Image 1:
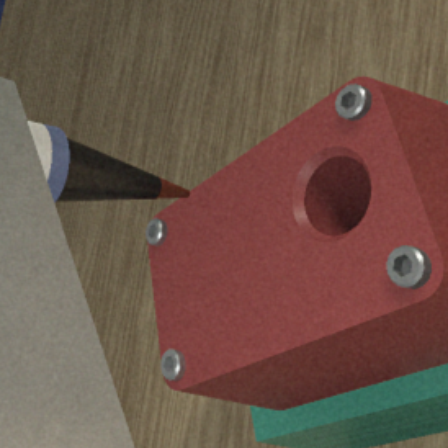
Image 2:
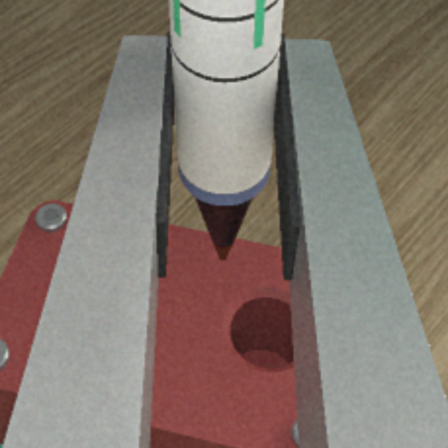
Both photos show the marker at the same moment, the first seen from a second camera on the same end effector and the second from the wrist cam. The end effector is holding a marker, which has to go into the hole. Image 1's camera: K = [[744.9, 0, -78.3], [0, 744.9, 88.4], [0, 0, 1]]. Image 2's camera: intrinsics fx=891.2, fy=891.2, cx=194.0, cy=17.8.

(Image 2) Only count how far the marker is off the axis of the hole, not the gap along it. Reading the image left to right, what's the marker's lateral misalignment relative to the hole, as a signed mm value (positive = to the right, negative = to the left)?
-10 mm
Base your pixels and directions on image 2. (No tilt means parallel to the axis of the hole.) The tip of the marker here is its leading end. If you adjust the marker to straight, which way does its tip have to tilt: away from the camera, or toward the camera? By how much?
Toward the camera, 4 degrees
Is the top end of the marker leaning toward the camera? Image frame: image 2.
Yes
